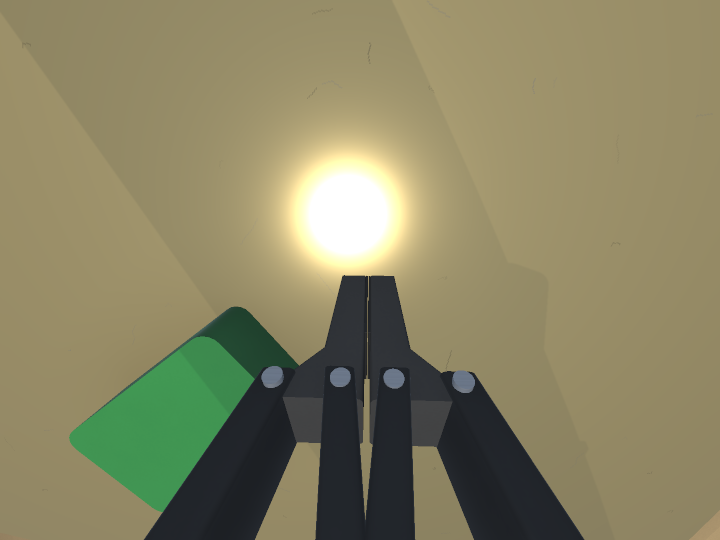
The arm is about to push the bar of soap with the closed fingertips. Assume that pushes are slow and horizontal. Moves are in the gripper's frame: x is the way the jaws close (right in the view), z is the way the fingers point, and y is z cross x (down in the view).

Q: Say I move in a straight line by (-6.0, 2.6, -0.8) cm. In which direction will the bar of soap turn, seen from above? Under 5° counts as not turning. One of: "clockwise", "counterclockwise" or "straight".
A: counterclockwise

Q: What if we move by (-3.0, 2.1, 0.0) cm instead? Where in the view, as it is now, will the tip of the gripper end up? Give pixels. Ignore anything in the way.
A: (295, 336)
